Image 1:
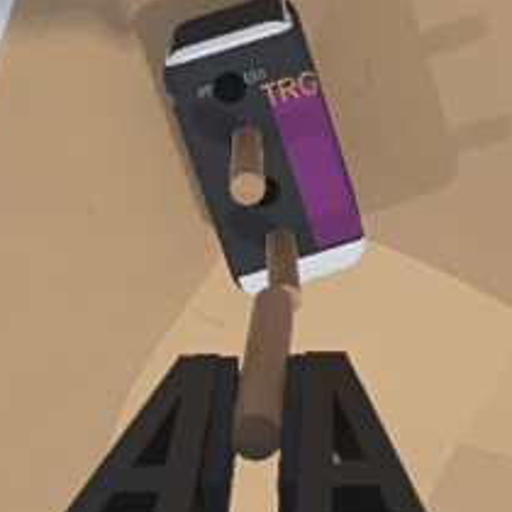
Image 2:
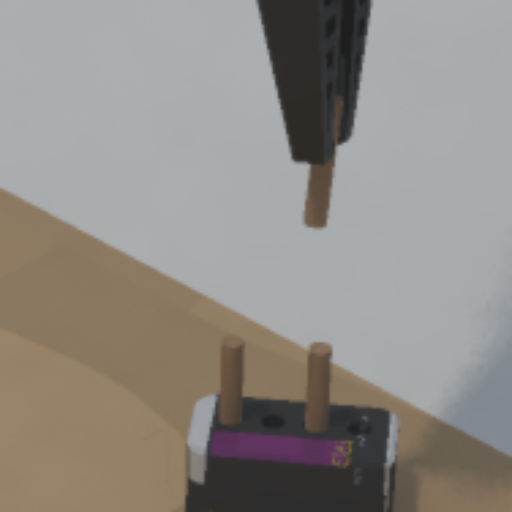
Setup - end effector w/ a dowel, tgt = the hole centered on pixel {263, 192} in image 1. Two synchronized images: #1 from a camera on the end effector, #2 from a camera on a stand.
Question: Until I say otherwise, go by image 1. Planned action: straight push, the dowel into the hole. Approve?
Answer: No. Tilt the dowel's tail end 5° to the right and 3° away from the viewer, pivoting on its tip. Shift the dowel 0.6 mm to the left and 7.7 mm away from the viewer. Then guide it straight in.
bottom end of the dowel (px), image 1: (273, 304)
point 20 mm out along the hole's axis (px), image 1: (266, 244)
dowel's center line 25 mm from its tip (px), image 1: (258, 415)
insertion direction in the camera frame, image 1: [-0.10, -0.21, 0.97]
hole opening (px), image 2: (273, 421)
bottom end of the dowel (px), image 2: (314, 223)
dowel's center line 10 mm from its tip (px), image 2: (320, 180)
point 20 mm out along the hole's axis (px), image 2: (276, 345)
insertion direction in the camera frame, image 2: [-0.04, 0.86, 0.51]
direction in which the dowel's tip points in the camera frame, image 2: [-0.12, 0.89, 0.45]
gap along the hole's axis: 53.0 mm
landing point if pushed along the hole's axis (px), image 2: (304, 429)
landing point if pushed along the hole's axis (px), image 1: (264, 149)
